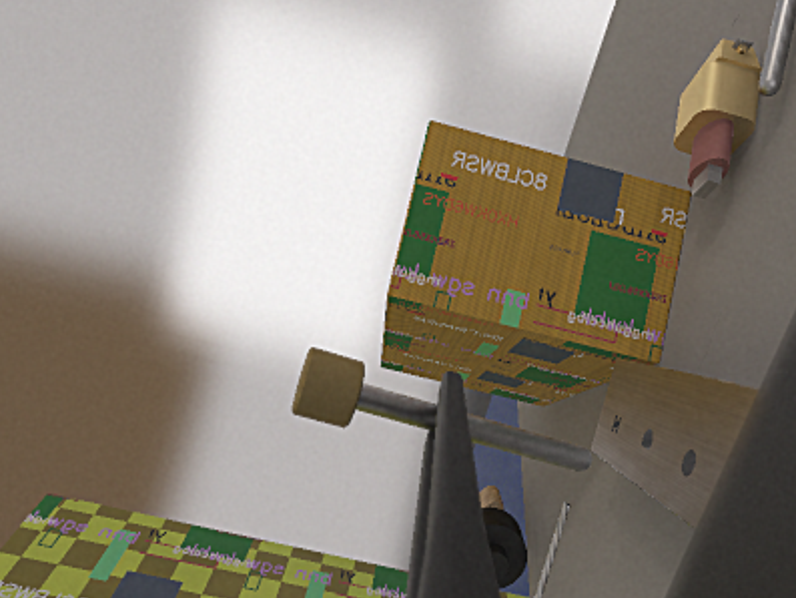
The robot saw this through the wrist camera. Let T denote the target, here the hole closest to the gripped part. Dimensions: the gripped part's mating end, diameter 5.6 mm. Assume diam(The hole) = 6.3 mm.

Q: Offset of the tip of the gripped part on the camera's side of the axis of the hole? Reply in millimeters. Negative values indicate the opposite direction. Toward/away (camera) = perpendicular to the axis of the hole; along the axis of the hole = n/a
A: 2

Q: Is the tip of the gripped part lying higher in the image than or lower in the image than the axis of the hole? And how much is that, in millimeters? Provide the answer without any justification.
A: Lower, 5 mm

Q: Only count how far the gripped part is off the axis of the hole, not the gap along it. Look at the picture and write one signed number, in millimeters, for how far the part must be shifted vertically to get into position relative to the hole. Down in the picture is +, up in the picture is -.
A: -5 mm

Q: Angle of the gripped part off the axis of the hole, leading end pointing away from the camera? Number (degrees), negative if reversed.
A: 11

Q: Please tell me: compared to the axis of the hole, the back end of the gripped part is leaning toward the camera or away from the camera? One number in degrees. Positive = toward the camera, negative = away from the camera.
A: 11

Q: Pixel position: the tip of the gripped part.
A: (590, 461)

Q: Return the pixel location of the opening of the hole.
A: (688, 462)

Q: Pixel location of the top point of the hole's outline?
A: (691, 449)

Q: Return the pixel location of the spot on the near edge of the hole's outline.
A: (695, 464)

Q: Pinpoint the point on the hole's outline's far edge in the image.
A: (682, 461)

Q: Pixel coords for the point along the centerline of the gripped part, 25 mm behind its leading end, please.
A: (487, 432)

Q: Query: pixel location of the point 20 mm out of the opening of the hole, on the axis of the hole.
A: (605, 443)

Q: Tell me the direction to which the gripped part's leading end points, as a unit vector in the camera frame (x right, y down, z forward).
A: [0.93, 0.27, 0.26]

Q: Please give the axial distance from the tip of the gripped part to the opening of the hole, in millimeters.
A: 23 mm

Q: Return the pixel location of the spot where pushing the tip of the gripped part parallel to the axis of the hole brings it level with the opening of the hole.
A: (687, 484)

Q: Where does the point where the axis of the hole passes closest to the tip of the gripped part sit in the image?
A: (592, 440)

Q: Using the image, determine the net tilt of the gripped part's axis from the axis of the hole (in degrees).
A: 11 deg
